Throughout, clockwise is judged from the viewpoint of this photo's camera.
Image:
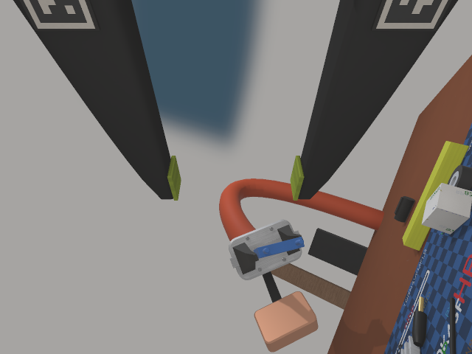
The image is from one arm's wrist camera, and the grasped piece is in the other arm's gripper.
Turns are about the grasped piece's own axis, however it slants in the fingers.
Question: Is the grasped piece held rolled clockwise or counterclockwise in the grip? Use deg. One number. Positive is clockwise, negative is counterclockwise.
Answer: 8
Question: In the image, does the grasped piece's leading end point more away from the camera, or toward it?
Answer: toward
